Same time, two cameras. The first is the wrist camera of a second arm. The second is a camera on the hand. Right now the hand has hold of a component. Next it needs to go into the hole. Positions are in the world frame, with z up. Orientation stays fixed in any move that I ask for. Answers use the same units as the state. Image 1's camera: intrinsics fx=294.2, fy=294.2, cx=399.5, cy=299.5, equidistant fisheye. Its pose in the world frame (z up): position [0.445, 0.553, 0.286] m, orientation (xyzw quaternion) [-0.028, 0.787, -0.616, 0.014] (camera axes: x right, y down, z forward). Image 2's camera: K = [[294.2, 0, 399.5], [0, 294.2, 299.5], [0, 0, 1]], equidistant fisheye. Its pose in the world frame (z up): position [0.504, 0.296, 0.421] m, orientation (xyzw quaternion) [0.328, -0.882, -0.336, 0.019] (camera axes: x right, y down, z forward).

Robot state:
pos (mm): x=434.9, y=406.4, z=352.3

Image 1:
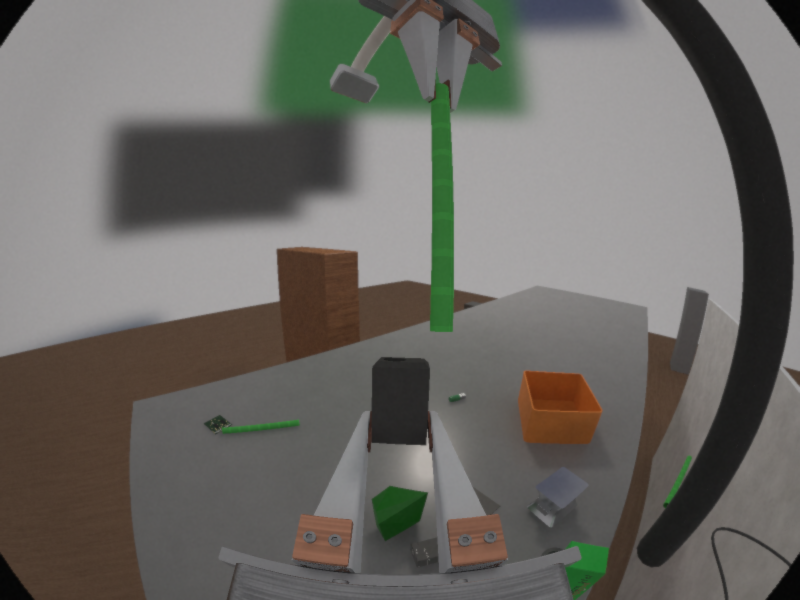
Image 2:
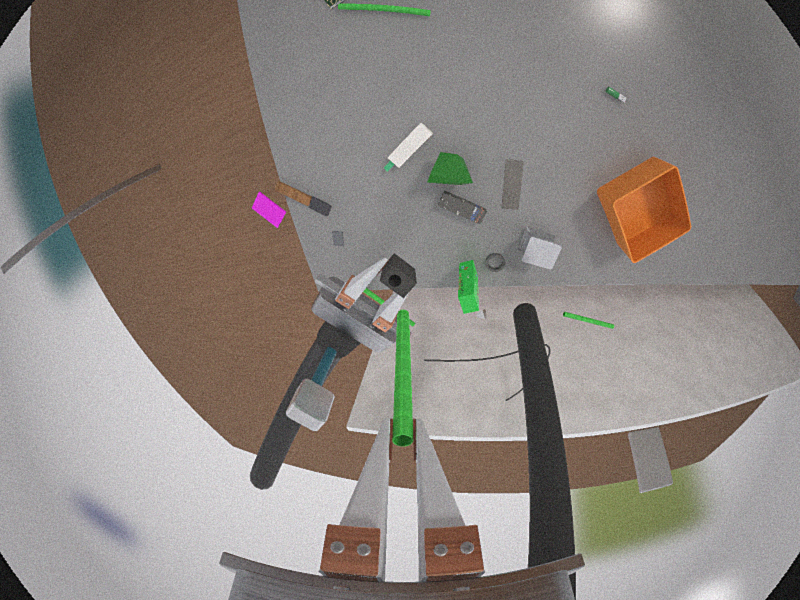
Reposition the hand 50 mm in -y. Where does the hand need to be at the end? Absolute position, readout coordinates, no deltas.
x=434.9, y=356.4, z=352.3
